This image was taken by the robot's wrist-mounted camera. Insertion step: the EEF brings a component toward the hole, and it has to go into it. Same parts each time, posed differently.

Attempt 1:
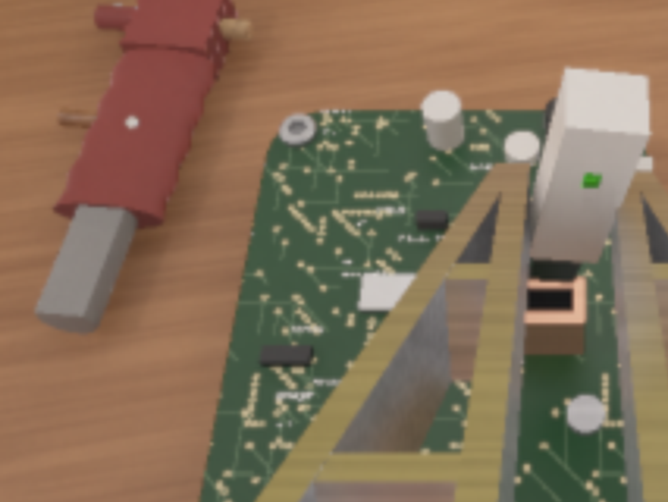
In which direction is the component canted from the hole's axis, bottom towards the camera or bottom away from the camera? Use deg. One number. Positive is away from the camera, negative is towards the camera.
1
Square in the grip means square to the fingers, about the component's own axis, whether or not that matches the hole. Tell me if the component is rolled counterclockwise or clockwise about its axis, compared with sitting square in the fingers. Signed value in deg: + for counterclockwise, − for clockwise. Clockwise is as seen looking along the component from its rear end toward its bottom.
0
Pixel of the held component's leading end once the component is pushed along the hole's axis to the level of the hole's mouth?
(551, 312)
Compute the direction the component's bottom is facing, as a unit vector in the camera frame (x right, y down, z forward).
[-0.17, 0.53, 0.83]

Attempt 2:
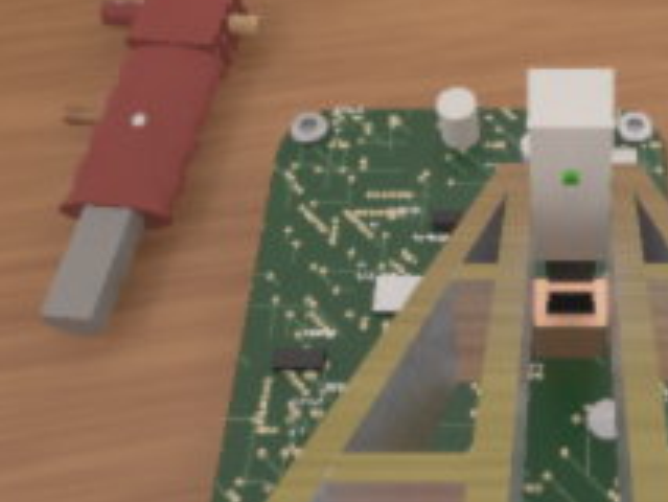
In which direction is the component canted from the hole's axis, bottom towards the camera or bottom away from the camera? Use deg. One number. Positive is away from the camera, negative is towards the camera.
0
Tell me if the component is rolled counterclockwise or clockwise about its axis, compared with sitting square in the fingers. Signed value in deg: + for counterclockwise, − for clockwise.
0
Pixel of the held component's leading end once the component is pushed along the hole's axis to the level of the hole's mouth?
(570, 302)
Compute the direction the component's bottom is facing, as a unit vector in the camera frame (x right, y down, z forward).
[0.00, 0.54, 0.84]

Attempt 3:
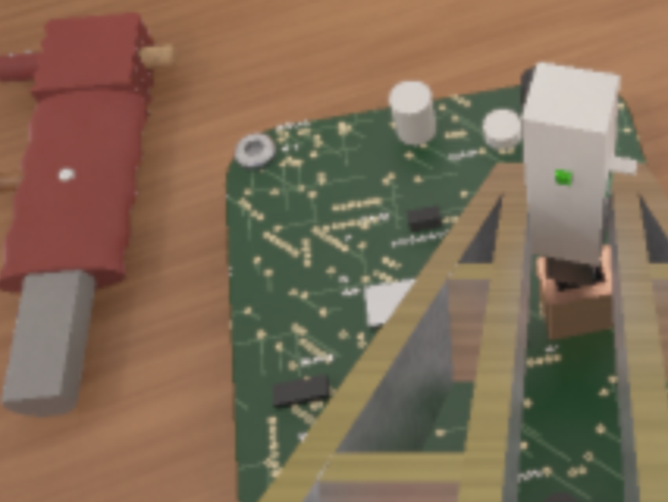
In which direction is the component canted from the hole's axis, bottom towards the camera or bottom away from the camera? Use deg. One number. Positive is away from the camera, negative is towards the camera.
0
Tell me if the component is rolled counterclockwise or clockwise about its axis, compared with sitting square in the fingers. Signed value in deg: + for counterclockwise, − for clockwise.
-12
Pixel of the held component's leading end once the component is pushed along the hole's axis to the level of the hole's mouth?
(571, 280)
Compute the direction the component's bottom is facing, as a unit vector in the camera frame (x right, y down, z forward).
[0.00, 0.54, 0.84]
